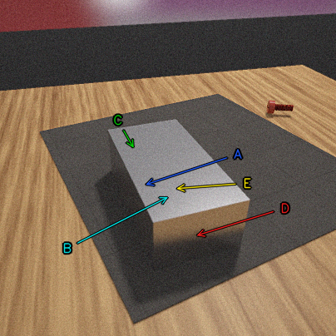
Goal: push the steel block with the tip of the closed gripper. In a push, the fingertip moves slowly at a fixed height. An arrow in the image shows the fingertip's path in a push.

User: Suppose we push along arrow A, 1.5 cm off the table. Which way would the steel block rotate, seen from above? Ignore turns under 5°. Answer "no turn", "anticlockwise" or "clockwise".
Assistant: anticlockwise
